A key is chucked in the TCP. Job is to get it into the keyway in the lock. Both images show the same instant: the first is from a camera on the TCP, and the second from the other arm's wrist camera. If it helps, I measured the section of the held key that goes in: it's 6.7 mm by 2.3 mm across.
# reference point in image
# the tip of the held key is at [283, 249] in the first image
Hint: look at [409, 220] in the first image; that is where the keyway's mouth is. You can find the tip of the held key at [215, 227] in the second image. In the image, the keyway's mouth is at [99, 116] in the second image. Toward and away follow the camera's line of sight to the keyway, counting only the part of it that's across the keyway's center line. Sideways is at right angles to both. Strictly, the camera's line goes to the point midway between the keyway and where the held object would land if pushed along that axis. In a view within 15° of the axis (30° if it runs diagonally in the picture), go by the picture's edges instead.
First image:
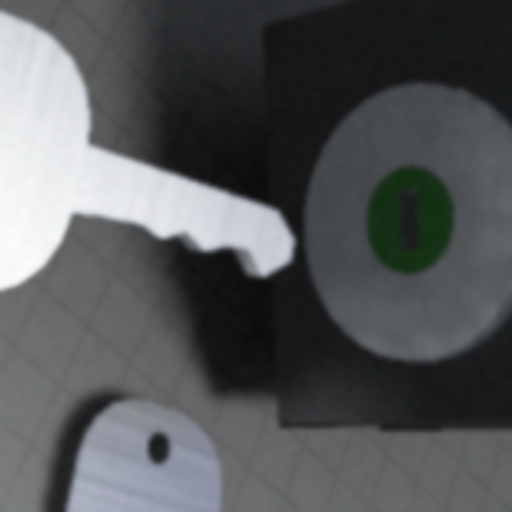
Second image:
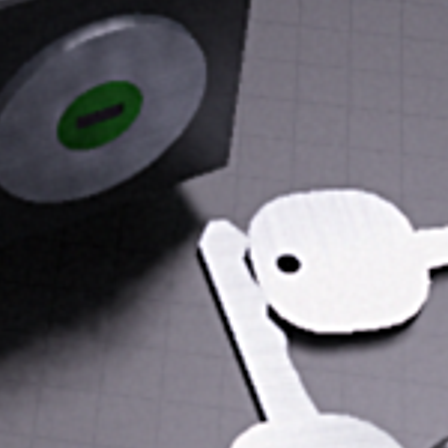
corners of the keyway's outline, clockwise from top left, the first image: [398, 191], [416, 188], [420, 248], [402, 251]
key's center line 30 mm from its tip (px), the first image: [52, 174]
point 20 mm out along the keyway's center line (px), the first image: [293, 205]
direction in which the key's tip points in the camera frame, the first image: [0.75, 0.29, 0.59]
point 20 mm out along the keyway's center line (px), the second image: [171, 227]
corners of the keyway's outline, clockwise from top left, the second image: [76, 117], [123, 101], [122, 114], [75, 130]
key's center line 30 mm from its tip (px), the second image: [299, 439]
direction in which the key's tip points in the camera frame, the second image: [-0.25, -0.68, 0.69]
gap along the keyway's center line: 0.022 m
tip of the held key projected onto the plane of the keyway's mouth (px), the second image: [133, 103]
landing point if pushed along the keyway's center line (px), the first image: [414, 262]
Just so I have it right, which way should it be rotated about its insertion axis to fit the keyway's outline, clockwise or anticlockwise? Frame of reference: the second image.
Anticlockwise
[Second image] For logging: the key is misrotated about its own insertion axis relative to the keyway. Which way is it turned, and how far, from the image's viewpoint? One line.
clockwise 10 degrees
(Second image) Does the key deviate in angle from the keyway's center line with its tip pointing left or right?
right
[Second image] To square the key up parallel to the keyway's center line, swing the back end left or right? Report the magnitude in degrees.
right, 10°
